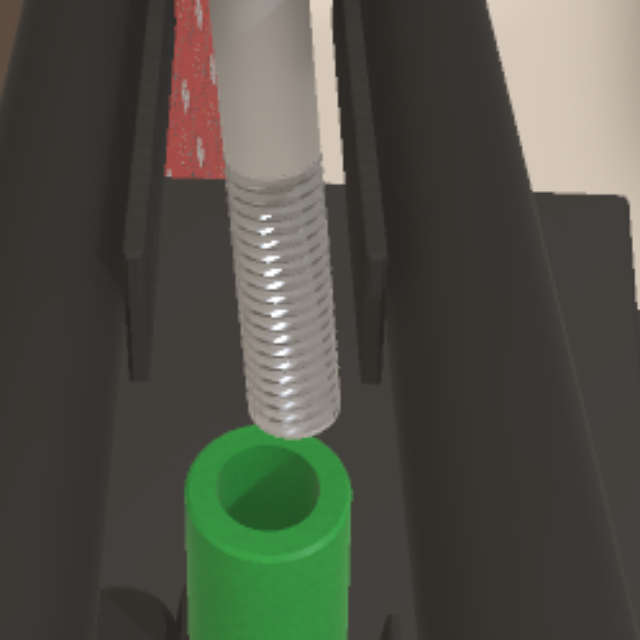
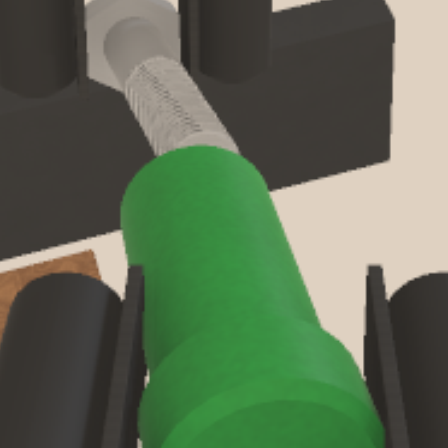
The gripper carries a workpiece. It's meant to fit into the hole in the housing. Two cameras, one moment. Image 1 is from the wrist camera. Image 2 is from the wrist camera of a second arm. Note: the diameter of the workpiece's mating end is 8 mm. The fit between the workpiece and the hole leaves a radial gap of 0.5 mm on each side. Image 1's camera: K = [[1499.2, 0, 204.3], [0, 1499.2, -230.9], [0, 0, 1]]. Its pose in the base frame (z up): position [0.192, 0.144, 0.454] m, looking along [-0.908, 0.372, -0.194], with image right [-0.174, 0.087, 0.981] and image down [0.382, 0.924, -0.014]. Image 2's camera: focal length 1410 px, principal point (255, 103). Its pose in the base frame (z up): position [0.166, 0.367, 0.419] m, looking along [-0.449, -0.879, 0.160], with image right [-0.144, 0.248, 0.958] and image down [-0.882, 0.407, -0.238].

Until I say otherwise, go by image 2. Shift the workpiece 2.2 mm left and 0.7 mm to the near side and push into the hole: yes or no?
No. Swing the workpiece's rear end 6 degrees right and 4 degrees to the near side, pivoting on its leading end. Then make that move, and guide it straight in.
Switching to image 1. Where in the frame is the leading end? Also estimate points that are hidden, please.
(294, 407)
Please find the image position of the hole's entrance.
(267, 486)
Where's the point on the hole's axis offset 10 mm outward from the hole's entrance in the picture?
(268, 399)
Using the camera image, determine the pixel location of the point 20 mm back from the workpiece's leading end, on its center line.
(276, 203)
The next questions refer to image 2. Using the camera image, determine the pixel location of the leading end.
(204, 166)
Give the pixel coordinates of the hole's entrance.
(195, 210)
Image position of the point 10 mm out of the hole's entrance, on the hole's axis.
(181, 162)
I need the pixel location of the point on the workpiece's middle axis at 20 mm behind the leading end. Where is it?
(166, 101)
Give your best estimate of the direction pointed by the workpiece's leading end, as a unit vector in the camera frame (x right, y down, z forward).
[0.25, 0.33, -0.91]
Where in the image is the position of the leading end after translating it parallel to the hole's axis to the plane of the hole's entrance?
(218, 209)
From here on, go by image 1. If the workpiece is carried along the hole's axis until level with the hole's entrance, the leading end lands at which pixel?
(294, 485)
